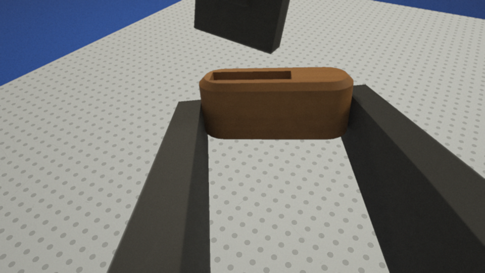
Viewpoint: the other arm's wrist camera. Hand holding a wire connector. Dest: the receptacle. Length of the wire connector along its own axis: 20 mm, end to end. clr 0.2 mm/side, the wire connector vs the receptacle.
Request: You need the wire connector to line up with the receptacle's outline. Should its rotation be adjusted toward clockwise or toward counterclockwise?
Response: It should be adjusted toward counterclockwise.
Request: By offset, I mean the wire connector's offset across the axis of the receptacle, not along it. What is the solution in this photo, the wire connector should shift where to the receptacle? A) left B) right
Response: B
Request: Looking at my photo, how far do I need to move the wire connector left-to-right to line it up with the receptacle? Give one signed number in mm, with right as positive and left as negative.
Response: +3.2 mm
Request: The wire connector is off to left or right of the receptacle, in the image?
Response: Left
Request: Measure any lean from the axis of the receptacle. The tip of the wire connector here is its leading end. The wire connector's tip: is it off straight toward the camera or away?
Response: Away, by 6°.
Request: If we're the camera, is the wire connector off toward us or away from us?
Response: toward us
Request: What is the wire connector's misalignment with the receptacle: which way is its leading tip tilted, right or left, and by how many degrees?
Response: Left, 11 degrees
